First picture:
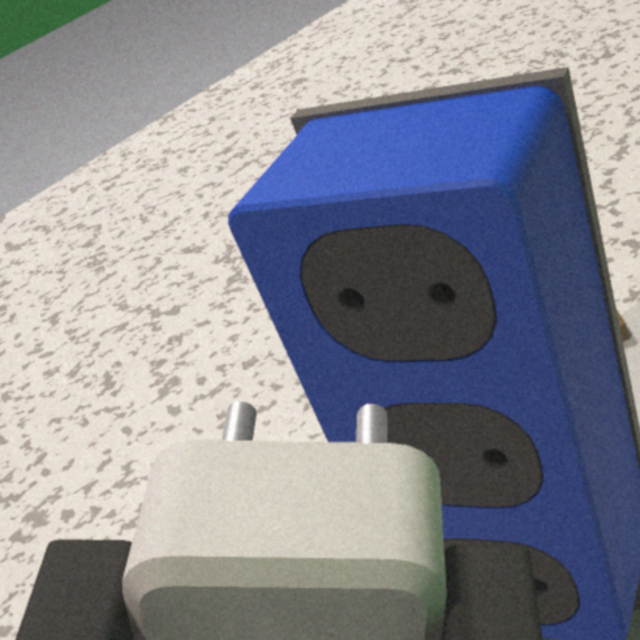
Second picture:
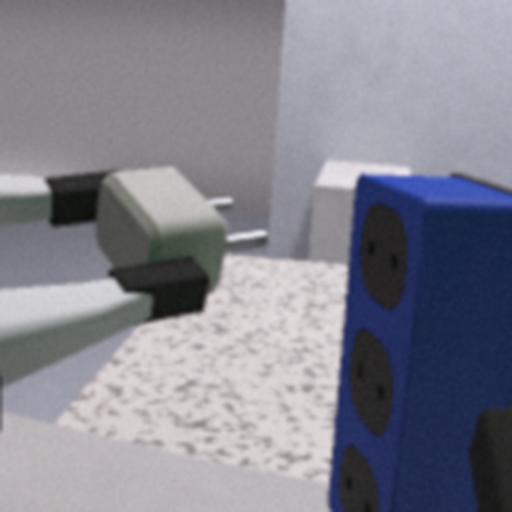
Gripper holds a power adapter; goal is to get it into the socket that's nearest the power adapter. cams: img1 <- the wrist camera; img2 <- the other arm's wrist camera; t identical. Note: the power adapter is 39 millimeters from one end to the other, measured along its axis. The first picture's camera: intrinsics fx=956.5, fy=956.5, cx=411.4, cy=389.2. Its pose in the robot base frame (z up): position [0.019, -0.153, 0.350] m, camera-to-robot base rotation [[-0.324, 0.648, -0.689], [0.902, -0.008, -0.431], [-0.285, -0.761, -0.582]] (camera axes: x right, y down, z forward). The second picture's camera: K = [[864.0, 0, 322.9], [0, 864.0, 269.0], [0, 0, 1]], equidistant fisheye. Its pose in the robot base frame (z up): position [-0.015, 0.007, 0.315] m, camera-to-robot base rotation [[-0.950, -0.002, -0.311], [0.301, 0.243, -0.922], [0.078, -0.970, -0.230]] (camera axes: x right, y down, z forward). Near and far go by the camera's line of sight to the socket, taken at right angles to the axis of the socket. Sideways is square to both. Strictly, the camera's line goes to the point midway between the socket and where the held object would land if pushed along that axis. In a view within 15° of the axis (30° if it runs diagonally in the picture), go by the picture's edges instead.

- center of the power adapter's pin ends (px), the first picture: [307, 411]
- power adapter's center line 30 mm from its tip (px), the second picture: [152, 234]
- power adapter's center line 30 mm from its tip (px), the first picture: [292, 576]
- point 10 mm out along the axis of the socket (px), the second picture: [351, 255]
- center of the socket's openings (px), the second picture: [382, 255]
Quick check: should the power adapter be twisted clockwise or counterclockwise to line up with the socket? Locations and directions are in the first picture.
counterclockwise
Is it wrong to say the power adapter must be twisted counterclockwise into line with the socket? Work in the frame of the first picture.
No
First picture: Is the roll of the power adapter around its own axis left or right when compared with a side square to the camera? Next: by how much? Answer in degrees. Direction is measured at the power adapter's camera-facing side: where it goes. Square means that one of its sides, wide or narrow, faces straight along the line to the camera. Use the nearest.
left, 5 degrees
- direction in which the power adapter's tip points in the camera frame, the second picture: [0.80, -0.15, 0.59]
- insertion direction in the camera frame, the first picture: [0.32, -0.65, 0.69]
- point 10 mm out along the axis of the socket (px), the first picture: [377, 330]
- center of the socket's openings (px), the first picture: [395, 297]
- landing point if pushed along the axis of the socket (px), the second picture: [392, 224]
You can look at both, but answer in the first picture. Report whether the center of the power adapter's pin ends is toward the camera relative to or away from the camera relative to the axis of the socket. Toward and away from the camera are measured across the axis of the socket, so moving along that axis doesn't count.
toward
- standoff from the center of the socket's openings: 44.3 mm
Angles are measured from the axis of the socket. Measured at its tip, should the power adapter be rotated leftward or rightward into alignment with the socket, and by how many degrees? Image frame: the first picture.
Rightward, 17°
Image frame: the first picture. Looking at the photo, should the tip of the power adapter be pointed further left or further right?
It should be pointed further right.
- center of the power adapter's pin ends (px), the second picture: [247, 221]
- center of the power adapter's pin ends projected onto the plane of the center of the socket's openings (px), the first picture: [406, 246]
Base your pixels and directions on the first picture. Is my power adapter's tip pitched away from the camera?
Yes.
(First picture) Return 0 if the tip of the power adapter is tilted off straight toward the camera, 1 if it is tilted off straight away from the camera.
1
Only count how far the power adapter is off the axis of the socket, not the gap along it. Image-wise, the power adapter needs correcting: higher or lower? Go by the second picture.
Lower
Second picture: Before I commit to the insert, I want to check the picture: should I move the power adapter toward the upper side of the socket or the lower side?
Move it toward the lower side in the picture.
